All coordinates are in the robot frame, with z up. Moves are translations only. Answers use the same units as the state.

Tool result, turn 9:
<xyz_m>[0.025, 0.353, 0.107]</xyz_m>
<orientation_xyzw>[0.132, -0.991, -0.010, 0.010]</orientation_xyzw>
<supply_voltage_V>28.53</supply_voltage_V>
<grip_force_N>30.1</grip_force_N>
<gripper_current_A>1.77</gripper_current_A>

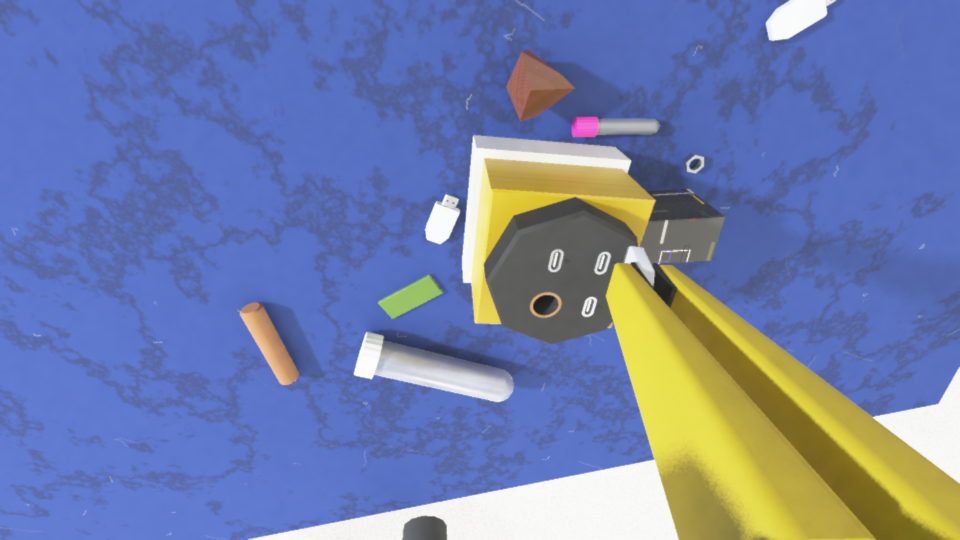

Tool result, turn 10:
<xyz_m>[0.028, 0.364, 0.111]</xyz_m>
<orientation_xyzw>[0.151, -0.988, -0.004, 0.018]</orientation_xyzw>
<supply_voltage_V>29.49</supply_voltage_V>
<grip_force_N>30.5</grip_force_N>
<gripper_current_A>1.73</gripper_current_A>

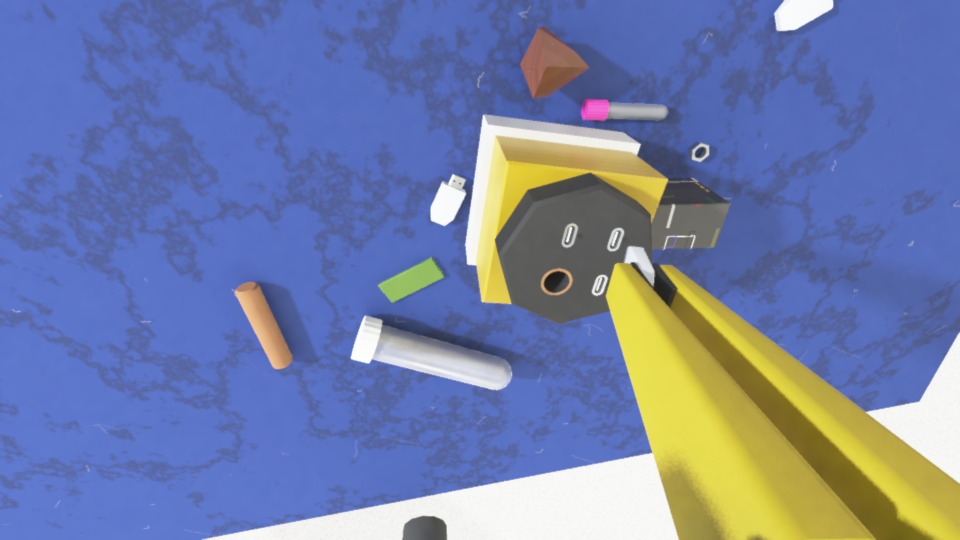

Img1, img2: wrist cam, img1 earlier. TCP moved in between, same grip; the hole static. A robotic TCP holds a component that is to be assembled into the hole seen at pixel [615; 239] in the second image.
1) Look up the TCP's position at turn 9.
[0.025, 0.353, 0.107]
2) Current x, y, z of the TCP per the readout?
[0.028, 0.364, 0.111]
